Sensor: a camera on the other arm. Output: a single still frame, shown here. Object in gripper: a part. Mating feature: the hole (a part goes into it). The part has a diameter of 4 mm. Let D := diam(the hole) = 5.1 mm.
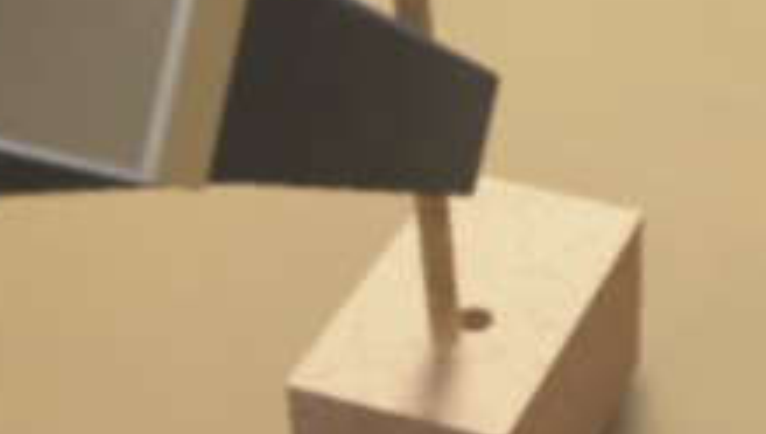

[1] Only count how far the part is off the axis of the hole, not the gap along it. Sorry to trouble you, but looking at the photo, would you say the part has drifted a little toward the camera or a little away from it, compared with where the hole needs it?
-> toward
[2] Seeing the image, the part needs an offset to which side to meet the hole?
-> The right
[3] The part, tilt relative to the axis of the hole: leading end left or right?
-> Right
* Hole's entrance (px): (473, 319)
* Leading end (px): (445, 336)
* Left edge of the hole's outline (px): (452, 320)
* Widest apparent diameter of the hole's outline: 42 px
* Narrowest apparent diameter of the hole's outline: 26 px
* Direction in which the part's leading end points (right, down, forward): [0.03, 0.81, 0.58]
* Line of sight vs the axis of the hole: 51.2 degrees
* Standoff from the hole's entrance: 1.7 mm
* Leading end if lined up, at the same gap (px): (472, 308)
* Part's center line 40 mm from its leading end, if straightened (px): (431, 48)
